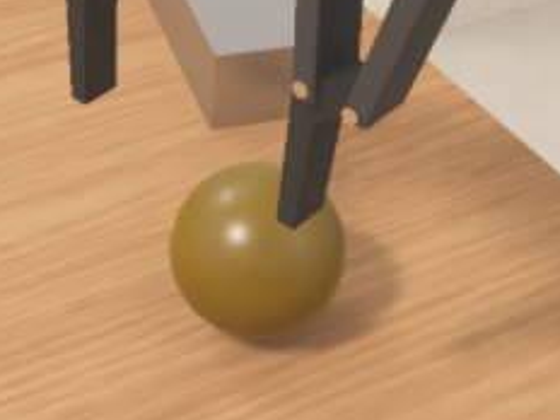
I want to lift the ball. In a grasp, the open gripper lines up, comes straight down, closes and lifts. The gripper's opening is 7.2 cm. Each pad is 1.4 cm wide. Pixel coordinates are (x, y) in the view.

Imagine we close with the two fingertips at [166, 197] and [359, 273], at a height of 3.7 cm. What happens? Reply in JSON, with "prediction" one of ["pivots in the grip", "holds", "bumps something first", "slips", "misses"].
{"prediction": "holds"}
